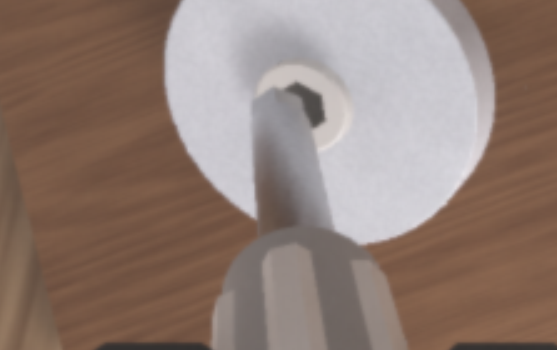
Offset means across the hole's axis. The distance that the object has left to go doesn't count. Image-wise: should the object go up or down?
Down
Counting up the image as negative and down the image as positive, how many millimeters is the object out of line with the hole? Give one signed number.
-1 mm
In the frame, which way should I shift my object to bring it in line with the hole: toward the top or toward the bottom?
bottom
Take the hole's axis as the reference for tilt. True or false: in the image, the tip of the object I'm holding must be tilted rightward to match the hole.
True
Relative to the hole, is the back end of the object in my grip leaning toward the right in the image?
Yes
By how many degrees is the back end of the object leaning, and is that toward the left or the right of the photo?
22°, toward the right.
